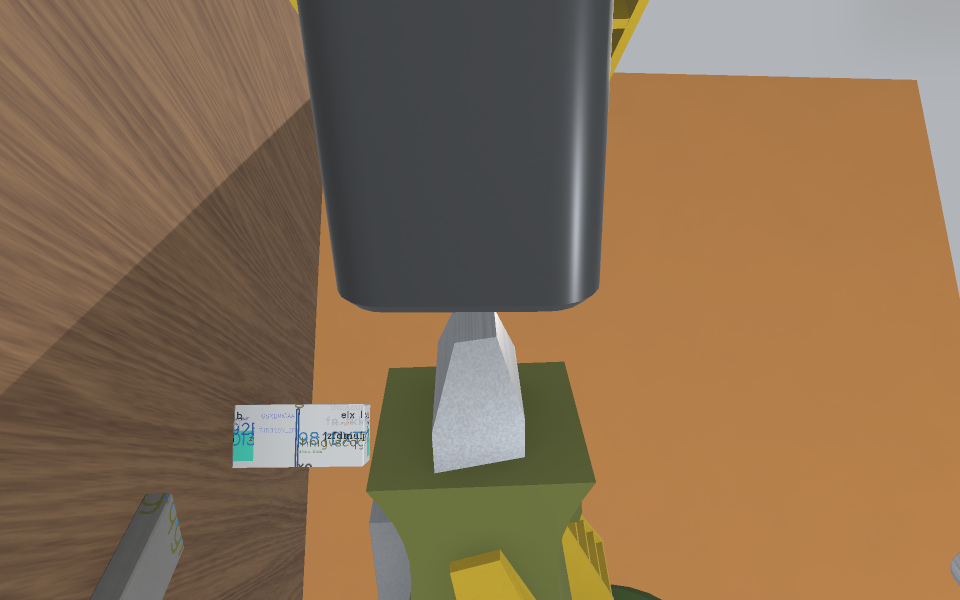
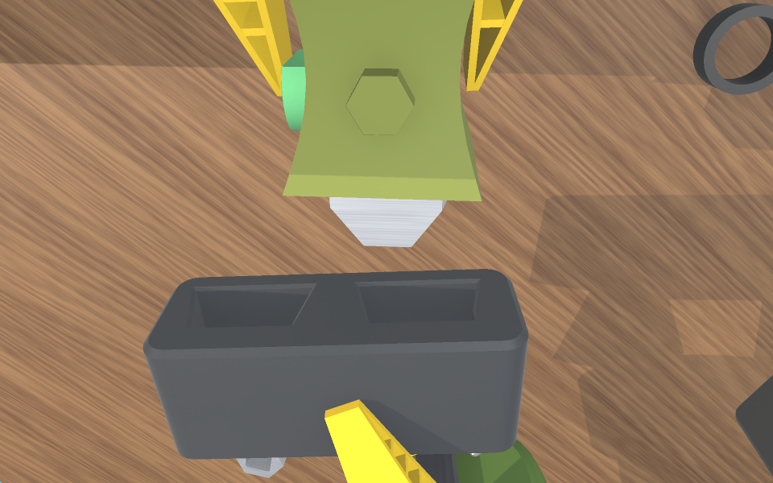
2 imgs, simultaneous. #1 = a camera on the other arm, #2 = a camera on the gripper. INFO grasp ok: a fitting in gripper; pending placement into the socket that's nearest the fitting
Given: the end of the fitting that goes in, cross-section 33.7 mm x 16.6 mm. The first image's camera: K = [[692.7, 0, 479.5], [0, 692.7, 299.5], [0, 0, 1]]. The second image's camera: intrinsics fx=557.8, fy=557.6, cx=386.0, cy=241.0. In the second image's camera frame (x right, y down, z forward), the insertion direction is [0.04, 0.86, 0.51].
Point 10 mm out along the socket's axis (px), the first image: (468, 292)
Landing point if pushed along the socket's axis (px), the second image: (391, 301)
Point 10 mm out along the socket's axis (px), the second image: (418, 270)
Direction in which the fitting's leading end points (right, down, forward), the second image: [0.01, 0.86, 0.51]
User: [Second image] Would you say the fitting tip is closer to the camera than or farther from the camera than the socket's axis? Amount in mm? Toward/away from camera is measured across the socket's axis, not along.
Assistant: 0.4 mm closer
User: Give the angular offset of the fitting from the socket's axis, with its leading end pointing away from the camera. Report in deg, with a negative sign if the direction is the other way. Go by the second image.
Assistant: 0
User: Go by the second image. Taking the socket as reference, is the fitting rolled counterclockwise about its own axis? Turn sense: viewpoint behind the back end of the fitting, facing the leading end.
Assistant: No
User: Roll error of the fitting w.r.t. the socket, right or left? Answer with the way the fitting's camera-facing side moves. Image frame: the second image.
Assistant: Left
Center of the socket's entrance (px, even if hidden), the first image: (465, 238)
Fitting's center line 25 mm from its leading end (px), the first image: (479, 431)
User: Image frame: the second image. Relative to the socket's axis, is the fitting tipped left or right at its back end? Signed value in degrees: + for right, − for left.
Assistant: 2
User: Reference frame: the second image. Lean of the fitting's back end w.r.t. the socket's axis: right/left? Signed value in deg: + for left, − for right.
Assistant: -2
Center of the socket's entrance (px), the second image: (418, 299)
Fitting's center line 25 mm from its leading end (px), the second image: (388, 148)
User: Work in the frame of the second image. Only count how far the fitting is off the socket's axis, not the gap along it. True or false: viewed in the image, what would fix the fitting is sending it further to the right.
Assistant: True
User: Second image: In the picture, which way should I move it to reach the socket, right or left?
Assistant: right
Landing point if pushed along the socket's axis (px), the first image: (470, 221)
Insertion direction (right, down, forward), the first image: [-0.03, -0.89, -0.45]
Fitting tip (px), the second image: (388, 239)
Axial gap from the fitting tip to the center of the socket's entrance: 20.2 mm
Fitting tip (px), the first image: (475, 322)
